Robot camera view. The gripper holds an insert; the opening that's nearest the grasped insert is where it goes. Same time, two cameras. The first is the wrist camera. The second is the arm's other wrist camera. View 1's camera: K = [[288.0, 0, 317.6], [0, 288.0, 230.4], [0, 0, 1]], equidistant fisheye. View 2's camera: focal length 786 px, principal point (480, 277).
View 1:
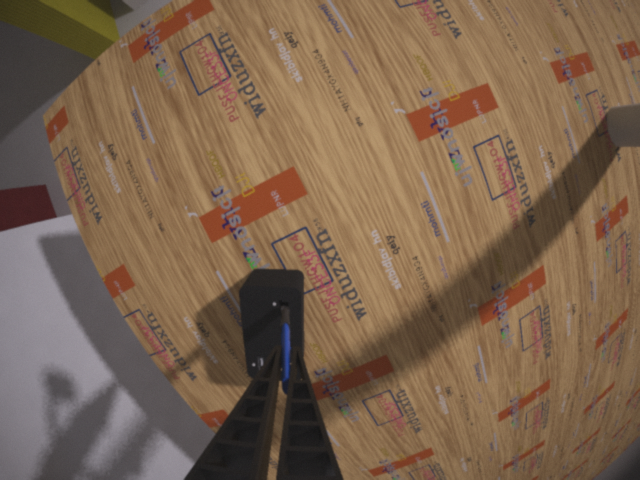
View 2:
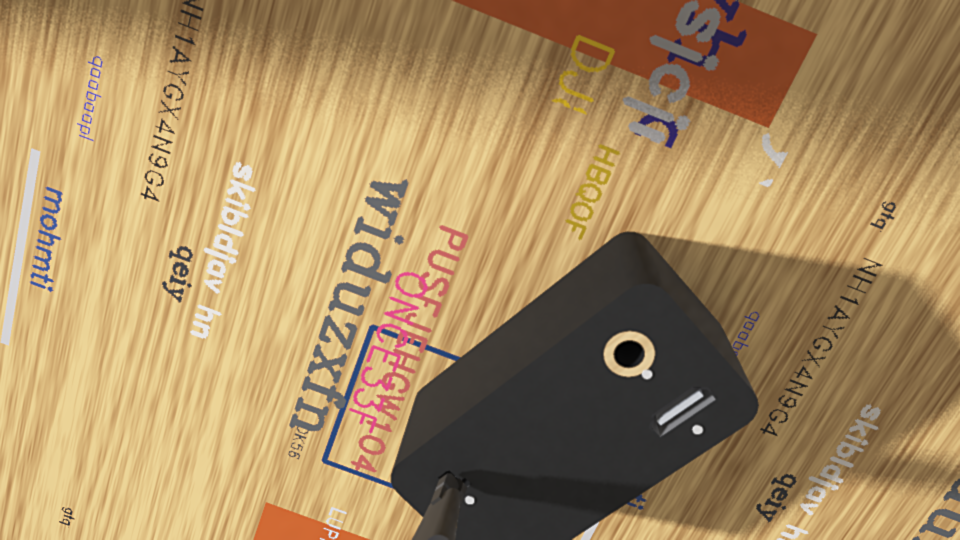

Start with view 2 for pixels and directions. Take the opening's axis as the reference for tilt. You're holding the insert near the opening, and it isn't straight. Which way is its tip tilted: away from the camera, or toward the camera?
away

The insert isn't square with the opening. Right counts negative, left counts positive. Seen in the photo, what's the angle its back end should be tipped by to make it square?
-4.4°

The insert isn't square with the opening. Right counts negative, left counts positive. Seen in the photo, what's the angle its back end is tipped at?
4.4°

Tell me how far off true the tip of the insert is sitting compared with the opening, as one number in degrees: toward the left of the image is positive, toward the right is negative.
-4.4°

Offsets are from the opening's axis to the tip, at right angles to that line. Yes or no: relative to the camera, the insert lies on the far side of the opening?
No
